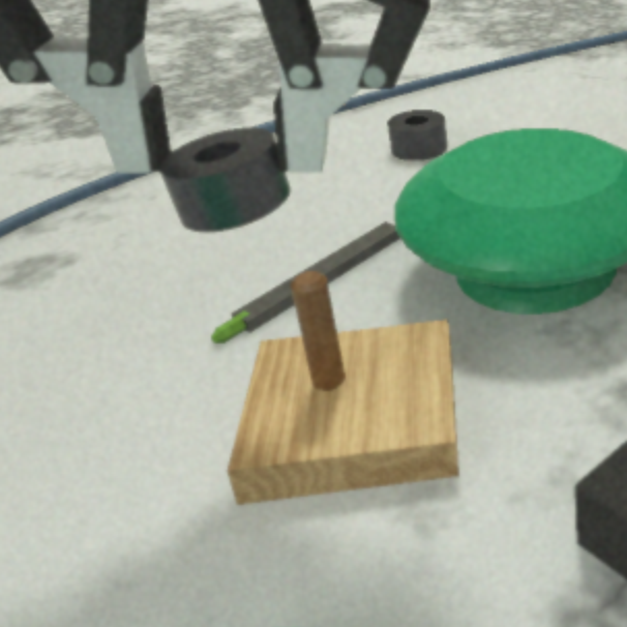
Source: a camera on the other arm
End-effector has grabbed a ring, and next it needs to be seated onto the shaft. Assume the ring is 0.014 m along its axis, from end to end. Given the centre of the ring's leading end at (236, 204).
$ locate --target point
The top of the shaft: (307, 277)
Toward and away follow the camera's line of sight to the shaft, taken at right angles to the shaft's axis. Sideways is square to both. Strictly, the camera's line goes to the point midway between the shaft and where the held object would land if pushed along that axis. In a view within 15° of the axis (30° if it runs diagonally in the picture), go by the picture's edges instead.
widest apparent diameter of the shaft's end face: 26 px
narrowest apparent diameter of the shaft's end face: 13 px
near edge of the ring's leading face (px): (240, 227)
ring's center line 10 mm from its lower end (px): (222, 165)
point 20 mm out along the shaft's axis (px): (292, 204)
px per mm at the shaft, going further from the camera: 2.2
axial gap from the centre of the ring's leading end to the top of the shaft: 20.4 mm
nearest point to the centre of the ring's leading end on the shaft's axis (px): (292, 202)
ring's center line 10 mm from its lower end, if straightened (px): (227, 165)
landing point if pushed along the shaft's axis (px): (254, 279)
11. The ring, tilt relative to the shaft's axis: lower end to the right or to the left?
right
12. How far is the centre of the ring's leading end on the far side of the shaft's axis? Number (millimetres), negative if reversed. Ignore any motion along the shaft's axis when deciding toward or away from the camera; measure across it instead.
+4.8
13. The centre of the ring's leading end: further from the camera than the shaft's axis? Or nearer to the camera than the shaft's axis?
further
